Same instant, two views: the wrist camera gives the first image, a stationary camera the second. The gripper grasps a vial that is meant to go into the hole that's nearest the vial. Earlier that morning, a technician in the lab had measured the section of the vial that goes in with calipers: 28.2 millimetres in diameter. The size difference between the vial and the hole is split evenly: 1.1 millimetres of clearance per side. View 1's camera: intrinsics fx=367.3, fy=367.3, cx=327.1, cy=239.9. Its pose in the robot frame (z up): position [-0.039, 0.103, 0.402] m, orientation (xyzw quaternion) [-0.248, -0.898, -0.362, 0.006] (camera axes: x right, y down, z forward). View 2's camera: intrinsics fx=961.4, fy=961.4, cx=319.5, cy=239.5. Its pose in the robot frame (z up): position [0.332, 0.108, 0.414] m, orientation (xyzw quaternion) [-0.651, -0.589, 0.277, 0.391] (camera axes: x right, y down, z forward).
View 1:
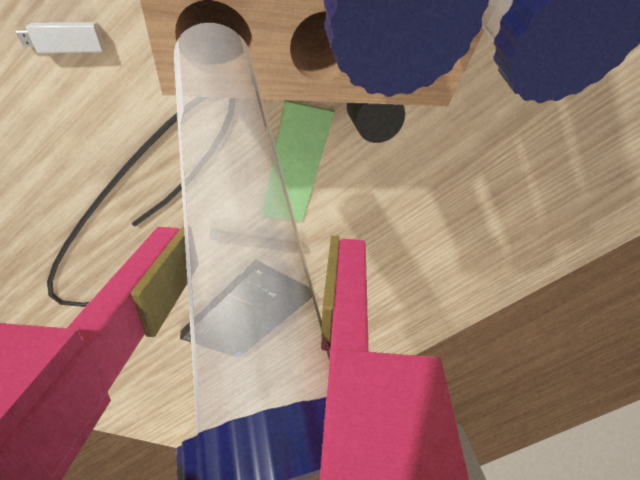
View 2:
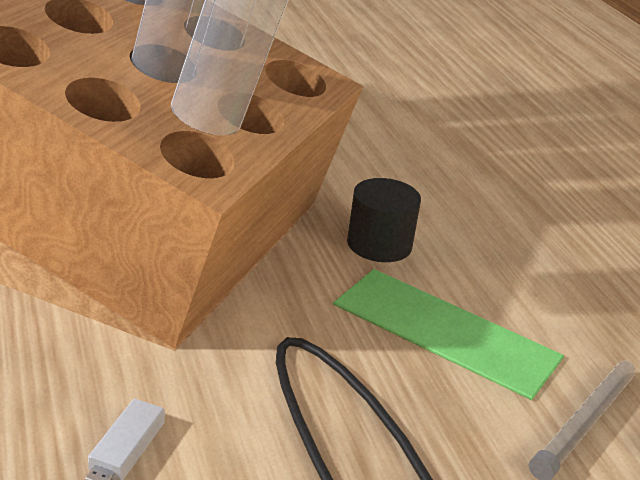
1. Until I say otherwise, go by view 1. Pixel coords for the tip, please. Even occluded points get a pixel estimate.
[213, 60]

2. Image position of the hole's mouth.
[215, 40]

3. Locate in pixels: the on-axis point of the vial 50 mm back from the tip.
[228, 149]

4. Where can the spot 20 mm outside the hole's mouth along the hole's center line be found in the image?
[214, 68]

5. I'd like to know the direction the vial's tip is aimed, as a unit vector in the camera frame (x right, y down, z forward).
[-0.26, -0.81, 0.53]

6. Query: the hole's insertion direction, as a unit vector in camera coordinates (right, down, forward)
[-0.16, -0.82, 0.55]

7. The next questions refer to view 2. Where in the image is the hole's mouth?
[197, 154]

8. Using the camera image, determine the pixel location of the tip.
[205, 117]

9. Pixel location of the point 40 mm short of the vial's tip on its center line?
[237, 25]

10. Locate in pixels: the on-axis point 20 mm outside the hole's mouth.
[210, 113]

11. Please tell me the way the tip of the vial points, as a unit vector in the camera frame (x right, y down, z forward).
[-0.36, 0.78, 0.52]

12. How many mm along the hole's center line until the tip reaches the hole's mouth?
17.5 mm

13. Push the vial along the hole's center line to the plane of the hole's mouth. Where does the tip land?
[194, 152]

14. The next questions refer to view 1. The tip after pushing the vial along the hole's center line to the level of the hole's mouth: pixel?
[214, 37]

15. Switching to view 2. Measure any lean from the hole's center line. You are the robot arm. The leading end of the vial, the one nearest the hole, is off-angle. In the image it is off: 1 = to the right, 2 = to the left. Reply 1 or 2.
2

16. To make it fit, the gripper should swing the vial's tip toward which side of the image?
Right

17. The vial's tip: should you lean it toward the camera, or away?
away

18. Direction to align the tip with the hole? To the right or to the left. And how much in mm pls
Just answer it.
right, 1.5 mm

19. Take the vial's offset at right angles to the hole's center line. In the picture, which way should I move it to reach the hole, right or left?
right
